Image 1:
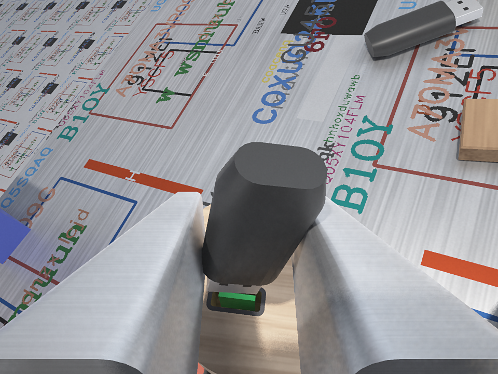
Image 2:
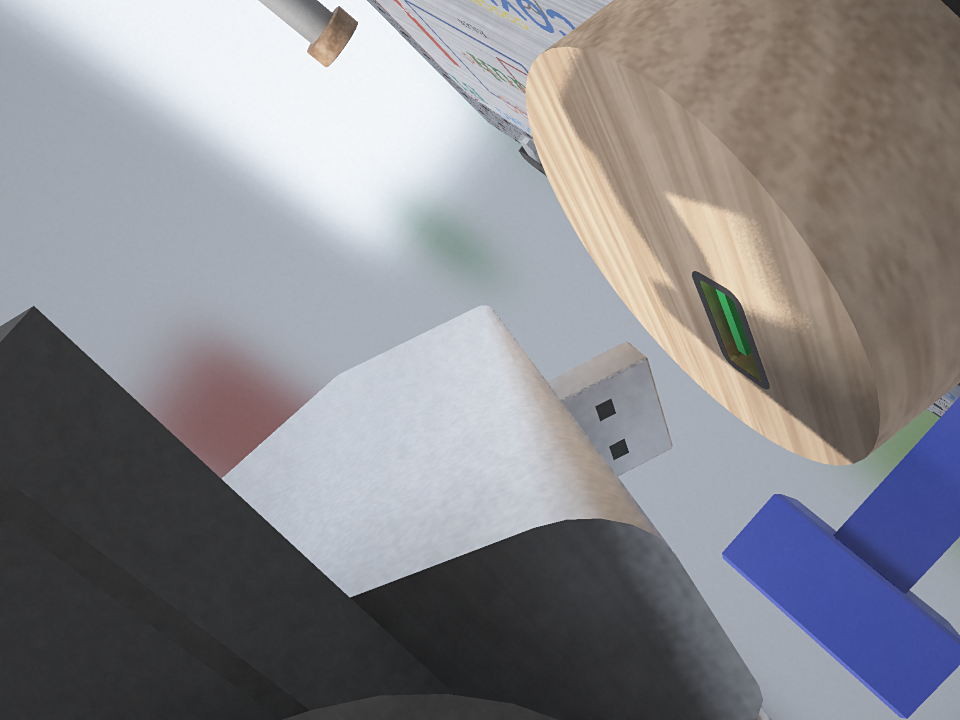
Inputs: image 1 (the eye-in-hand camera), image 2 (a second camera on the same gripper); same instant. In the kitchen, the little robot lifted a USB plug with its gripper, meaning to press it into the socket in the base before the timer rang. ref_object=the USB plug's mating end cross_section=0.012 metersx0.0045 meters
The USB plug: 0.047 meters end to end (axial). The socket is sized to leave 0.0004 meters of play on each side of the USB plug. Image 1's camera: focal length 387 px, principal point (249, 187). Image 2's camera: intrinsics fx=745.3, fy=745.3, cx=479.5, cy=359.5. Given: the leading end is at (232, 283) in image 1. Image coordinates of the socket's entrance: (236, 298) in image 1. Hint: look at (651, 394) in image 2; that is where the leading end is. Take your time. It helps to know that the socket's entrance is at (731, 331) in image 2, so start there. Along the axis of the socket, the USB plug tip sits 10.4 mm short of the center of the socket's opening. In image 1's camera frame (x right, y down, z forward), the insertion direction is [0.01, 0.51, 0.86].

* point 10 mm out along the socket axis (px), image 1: (234, 287)
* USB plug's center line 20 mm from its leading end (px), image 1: (247, 247)
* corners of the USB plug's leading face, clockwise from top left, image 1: (207, 273), (256, 276), (257, 294), (206, 291)
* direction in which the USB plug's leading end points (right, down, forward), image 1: [-0.18, 0.55, 0.81]
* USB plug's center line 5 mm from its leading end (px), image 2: (608, 416)
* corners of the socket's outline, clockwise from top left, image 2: (698, 277), (733, 298), (763, 383), (729, 359)
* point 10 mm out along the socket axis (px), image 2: (655, 390)
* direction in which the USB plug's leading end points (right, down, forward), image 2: [0.89, -0.44, 0.09]
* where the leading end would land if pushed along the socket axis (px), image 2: (729, 333)
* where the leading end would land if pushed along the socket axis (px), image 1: (233, 295)
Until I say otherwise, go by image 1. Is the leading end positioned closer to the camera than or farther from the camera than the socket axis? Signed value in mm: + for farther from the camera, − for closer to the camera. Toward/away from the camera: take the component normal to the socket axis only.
0.8
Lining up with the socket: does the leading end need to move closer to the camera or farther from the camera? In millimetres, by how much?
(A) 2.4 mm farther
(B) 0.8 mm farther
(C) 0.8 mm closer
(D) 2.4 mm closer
C
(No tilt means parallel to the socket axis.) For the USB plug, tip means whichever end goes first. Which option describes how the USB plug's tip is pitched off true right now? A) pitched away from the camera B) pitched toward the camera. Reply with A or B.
B
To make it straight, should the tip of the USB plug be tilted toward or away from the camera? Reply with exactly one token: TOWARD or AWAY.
AWAY
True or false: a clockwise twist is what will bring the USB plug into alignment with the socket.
True
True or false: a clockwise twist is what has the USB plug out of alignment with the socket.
False
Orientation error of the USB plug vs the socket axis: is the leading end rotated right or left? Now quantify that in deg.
11 deg left
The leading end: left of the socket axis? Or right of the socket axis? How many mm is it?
0.5 mm left
